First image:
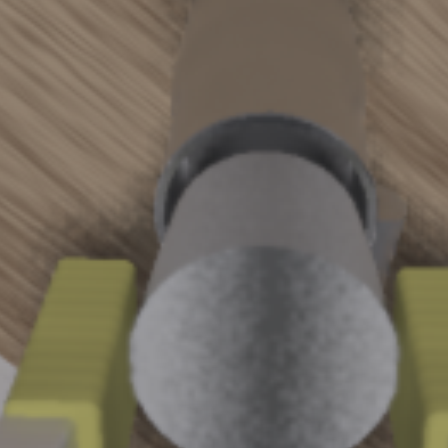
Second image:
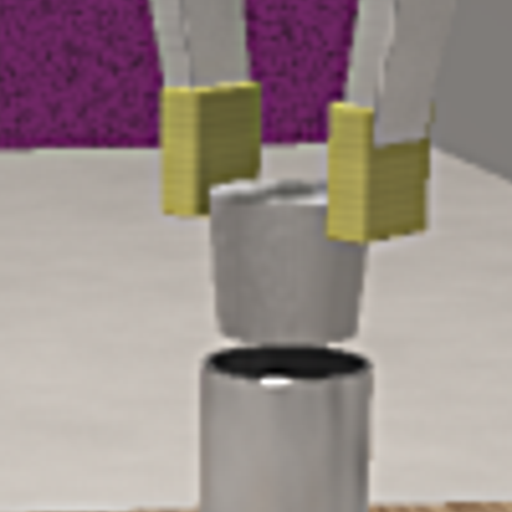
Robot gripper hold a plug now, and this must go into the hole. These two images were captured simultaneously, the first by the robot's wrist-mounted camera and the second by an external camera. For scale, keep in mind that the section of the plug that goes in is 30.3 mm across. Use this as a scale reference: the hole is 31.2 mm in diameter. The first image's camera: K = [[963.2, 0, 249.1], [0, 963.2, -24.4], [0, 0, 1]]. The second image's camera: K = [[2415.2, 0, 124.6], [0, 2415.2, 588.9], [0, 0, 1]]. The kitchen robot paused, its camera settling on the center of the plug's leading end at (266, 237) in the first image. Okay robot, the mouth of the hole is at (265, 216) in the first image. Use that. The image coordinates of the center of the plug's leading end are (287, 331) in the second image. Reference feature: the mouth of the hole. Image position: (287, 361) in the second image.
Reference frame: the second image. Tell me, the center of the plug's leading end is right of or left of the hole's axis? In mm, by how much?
0 mm

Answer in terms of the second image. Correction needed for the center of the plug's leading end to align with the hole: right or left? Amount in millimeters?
0 mm

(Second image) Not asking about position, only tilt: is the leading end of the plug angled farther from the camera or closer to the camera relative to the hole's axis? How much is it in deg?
0.0°

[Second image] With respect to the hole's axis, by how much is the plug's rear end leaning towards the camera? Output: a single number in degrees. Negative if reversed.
0.0
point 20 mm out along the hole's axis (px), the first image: (264, 296)
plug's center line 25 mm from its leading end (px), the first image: (263, 350)
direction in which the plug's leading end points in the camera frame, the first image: [0.03, -0.29, 0.96]
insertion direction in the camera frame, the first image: [0.03, -0.29, 0.96]
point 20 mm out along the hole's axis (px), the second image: (290, 262)
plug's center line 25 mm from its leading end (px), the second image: (290, 205)
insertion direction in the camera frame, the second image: [-0.01, 0.95, 0.31]
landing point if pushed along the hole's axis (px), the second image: (286, 361)
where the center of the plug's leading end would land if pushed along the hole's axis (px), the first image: (266, 214)
